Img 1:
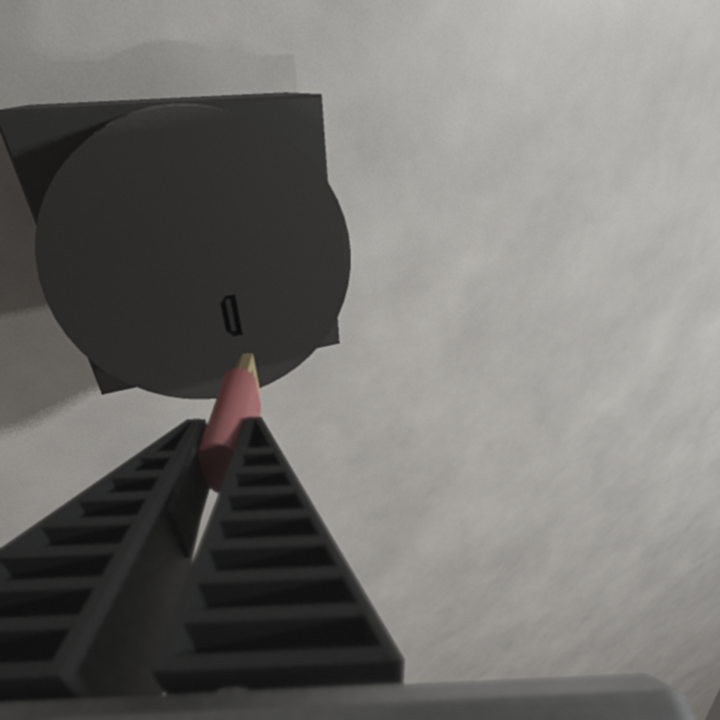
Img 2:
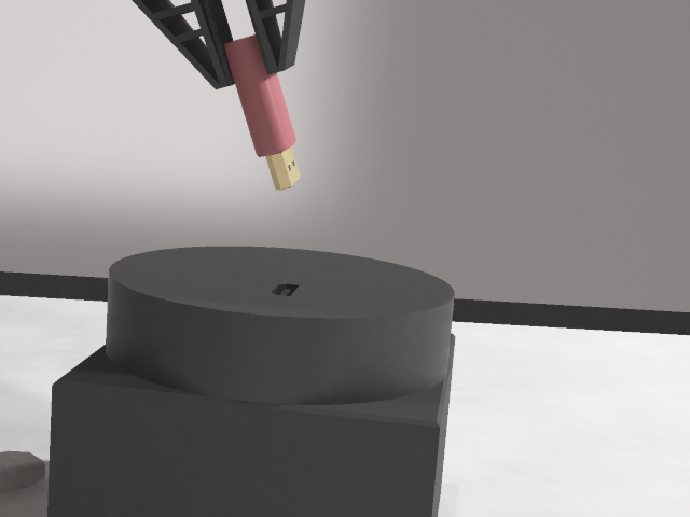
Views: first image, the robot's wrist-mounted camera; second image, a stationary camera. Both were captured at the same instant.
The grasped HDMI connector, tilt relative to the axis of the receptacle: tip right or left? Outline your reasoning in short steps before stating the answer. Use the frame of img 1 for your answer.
Tip at (248, 373)
30 mm back along its center line: (227, 448)
If it were straight, that would be at (270, 434)
The difference has a component of 45.6 px left
At about 4.4 px/mm, that's 45.6 / 4.4 = 10.4 mm
Its rear end leans asin(10.4 / 30) = 20° that way, so its tip points right
Final answer: right
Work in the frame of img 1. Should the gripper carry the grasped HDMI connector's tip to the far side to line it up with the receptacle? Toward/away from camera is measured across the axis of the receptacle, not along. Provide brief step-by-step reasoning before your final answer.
Img 1: tip at (248, 373), receptacle at (231, 316)
Img 2: tip at (287, 184), receptacle at (284, 289)
Let g be the gap along the axis, d the offset away from img 1's camera, and s the offset to the right in img 1
s ≈ -0.9 mm
In img 1 it looks 16.9 mm out along the axis: 0.41 g + 0.91 d + 0.01 s = 16.9
In img 2 it looks 25.7 mm out along the axis: 0.98 g - 0.21 d = 25.7
Solving: g = 27.5 mm, d = 6.2 mm
Final answer: no
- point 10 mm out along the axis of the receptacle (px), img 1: (235, 329)
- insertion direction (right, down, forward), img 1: [-0.37, -0.47, 0.80]
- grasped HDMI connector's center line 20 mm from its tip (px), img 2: (264, 105)
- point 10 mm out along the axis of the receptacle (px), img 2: (287, 250)
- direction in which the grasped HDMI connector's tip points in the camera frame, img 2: [0.27, 0.94, 0.20]
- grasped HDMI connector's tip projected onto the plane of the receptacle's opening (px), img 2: (280, 294)
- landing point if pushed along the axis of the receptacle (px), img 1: (234, 333)
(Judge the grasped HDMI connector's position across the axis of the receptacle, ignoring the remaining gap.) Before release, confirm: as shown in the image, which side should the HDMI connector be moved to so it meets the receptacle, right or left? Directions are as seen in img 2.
Right
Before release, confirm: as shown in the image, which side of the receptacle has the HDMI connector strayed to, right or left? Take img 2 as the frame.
Left
